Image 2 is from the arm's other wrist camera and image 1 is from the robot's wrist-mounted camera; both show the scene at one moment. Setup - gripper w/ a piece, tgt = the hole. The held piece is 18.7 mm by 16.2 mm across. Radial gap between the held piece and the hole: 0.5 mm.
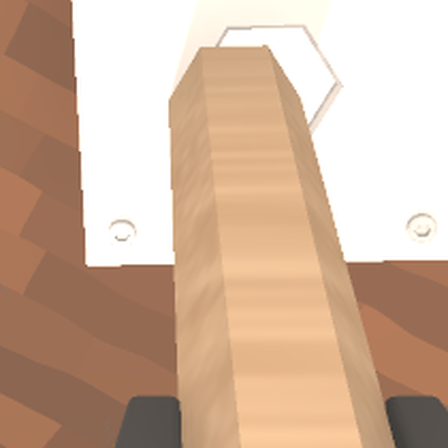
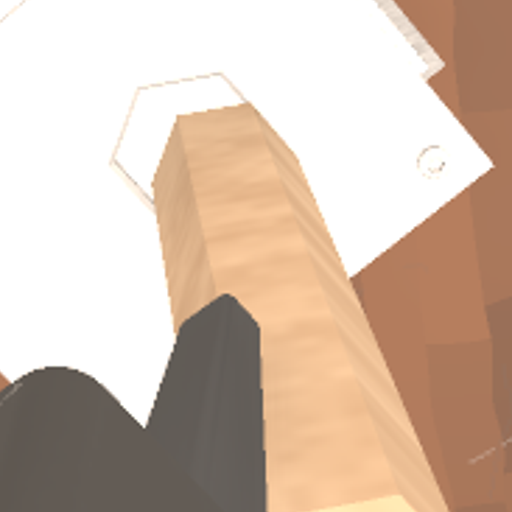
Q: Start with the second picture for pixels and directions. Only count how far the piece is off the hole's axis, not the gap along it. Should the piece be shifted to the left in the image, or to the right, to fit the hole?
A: It should be shifted to the left.
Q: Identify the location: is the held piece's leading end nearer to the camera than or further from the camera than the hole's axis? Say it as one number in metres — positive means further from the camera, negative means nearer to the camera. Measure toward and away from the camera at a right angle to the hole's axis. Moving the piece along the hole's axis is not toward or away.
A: +0.0032
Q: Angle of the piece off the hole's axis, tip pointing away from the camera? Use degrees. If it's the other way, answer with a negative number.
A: +1
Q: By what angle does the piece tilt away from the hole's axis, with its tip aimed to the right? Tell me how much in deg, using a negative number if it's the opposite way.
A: -1
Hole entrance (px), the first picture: (266, 88)
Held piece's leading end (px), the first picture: (234, 99)
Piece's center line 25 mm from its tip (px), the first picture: (246, 178)
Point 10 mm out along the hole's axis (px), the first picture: (271, 115)
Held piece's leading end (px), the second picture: (224, 169)
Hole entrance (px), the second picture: (192, 149)
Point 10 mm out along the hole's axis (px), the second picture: (196, 175)
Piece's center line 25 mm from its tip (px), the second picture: (243, 237)
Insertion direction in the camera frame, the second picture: [-0.08, -0.33, 0.94]
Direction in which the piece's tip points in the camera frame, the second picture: [-0.09, -0.31, 0.94]
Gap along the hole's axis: 0.0004 m
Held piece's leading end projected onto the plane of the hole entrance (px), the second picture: (224, 168)
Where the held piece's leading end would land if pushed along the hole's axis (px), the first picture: (234, 98)
